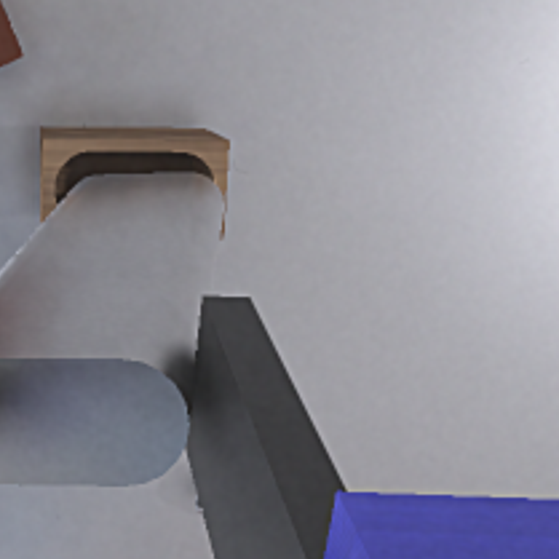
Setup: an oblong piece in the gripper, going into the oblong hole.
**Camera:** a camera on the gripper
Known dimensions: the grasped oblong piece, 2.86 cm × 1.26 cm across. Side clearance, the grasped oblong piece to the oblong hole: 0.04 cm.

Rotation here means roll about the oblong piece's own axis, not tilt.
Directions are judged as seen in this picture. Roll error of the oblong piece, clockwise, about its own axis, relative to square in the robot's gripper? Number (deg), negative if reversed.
-6
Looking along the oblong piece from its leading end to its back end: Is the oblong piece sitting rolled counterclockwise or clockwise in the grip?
clockwise
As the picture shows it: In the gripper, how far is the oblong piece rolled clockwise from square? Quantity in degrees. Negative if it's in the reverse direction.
-6
